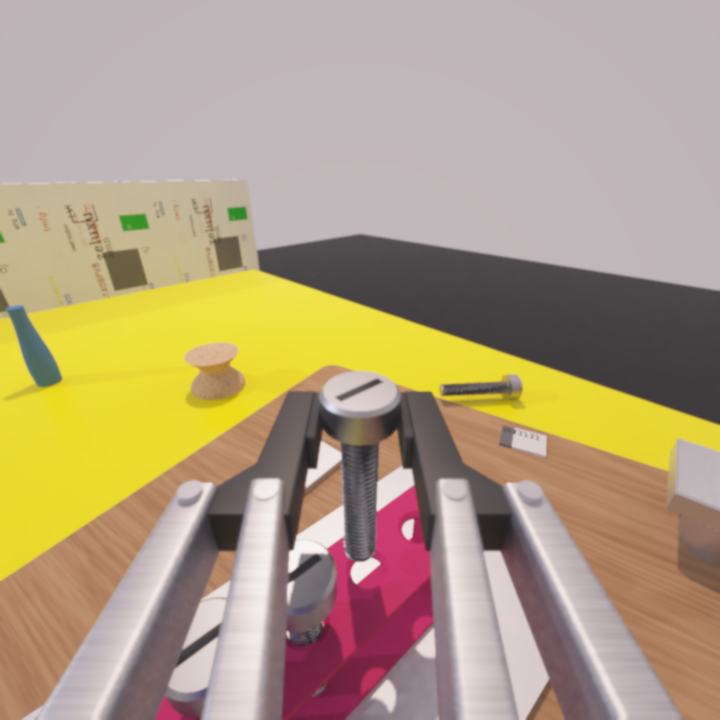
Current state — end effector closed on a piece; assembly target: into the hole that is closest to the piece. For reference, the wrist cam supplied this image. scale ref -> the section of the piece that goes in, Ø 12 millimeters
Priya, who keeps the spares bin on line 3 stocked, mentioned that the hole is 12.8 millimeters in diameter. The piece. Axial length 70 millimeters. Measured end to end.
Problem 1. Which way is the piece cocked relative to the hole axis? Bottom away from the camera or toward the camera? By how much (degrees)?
0.0°
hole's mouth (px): (367, 569)
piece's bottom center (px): (359, 548)
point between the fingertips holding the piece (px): (360, 406)
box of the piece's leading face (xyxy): [344, 534, 375, 563]
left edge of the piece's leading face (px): (344, 547)
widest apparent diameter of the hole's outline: 34 px
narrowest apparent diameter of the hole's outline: 33 px
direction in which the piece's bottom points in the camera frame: [0.00, 0.88, 0.47]
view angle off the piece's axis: 34.1°
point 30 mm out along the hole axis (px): (368, 516)
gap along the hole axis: 11.1 mm
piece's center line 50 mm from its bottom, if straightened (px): (359, 443)
